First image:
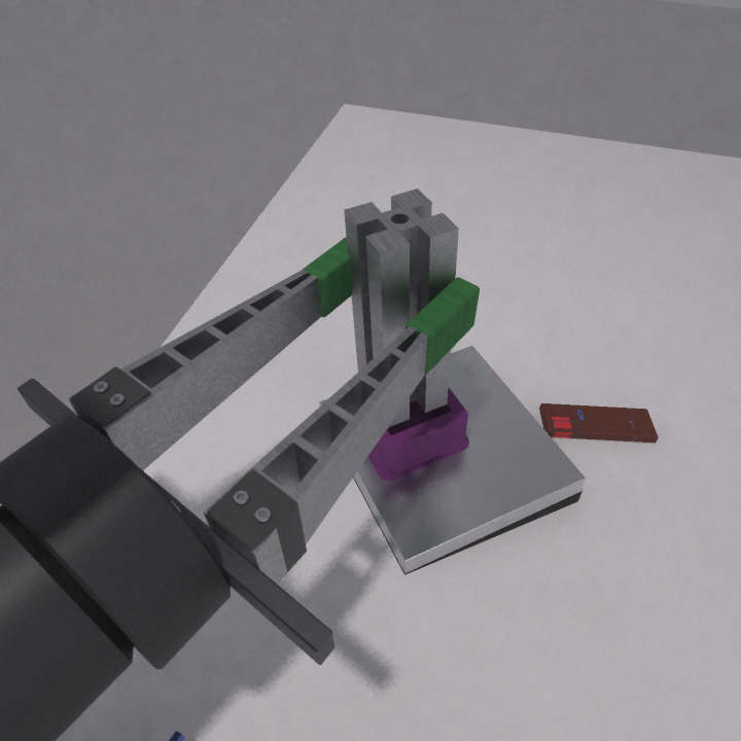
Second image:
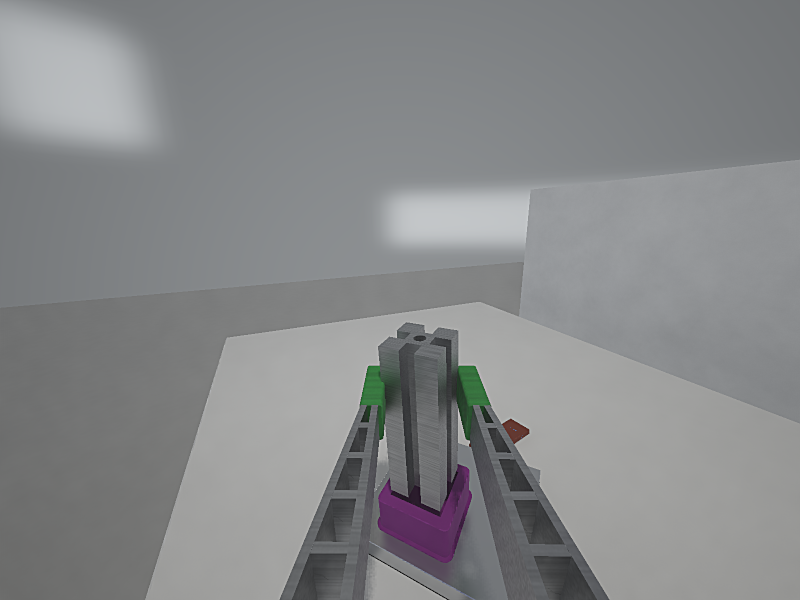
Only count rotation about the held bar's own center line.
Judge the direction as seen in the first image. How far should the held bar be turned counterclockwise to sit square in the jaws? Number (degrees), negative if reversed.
+27
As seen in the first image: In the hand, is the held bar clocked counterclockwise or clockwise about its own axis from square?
clockwise
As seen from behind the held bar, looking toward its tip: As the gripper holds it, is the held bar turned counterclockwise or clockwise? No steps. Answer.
clockwise
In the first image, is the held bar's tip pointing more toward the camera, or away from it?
away
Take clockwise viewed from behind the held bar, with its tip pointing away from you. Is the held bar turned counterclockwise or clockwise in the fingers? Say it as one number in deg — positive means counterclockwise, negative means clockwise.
-27
